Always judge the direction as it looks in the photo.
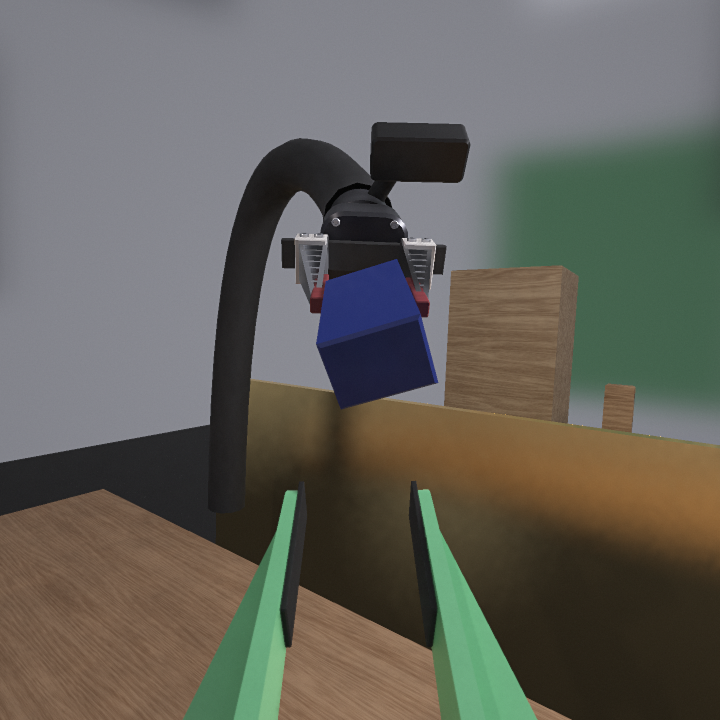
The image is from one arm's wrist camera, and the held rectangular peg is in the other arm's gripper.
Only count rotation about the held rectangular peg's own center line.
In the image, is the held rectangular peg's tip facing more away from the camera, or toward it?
toward

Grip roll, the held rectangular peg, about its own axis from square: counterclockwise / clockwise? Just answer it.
counterclockwise
